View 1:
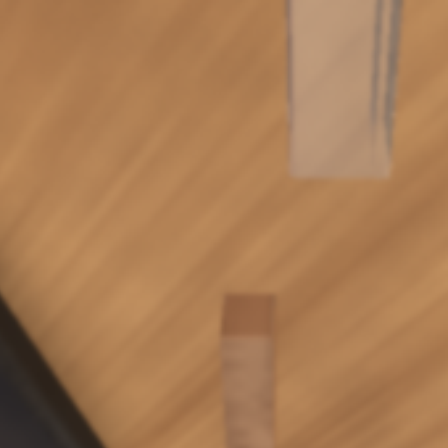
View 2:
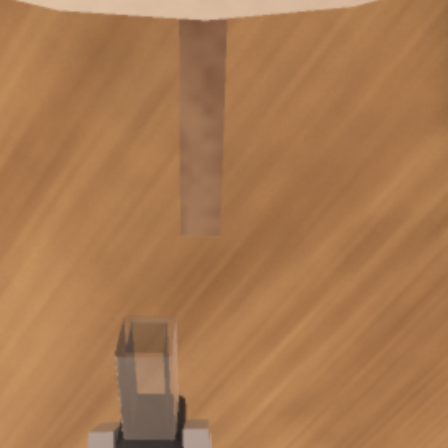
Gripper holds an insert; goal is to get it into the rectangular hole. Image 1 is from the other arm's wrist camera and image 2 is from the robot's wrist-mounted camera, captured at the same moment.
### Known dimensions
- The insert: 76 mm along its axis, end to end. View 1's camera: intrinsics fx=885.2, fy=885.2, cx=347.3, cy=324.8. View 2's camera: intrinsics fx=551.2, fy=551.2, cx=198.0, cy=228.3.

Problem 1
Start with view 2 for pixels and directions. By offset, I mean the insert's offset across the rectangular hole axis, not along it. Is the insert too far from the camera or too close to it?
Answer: Too close to the camera, by 1.8 mm.

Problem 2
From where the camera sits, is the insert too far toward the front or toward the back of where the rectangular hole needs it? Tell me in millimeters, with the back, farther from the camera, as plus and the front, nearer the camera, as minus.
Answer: -1.8 mm

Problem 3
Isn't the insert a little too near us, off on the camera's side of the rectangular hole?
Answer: Yes

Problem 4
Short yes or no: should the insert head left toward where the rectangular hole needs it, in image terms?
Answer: Yes
